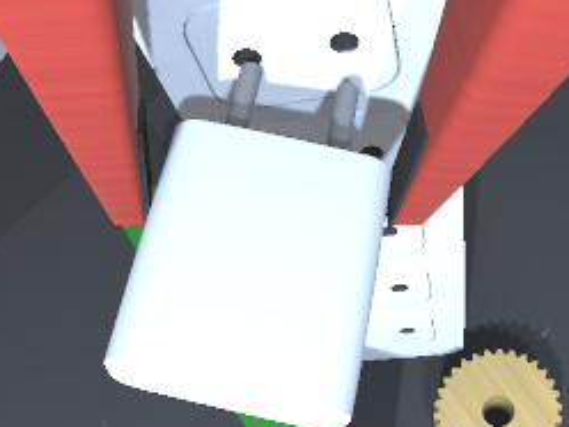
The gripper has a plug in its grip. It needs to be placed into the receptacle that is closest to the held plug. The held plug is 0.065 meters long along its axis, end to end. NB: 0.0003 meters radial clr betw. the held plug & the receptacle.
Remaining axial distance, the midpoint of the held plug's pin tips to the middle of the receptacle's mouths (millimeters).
2.3 mm
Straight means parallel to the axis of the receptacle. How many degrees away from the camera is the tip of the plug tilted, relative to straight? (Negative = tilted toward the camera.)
-2°
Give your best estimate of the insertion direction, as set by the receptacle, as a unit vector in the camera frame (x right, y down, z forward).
[0.05, -0.91, 0.41]
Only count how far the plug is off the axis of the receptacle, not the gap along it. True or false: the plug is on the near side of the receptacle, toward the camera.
False
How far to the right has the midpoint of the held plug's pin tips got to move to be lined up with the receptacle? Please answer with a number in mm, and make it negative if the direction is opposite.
-0.8
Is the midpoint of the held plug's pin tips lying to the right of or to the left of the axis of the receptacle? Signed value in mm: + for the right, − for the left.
0.8
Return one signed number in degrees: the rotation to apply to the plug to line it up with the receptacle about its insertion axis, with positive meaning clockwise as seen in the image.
-19
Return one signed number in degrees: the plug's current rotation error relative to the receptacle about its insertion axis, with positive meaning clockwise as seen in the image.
19
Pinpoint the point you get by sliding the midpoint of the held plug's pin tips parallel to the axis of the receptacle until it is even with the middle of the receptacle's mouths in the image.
[300, 68]
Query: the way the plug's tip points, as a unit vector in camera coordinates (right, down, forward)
[0.24, -0.91, 0.34]
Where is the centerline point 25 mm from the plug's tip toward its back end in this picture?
[276, 184]
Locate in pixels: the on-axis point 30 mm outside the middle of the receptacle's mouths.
[299, 180]
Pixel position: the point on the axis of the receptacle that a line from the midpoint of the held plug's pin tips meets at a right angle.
[295, 59]
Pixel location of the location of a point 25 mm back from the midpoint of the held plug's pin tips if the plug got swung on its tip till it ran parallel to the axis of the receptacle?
[304, 183]
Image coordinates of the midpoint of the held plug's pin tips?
[300, 77]
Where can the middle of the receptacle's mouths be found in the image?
[295, 50]
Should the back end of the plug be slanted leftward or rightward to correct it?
It should be slanted rightward.
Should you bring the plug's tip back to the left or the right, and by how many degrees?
The left, 11°
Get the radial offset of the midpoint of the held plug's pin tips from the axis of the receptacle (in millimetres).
5.2 mm
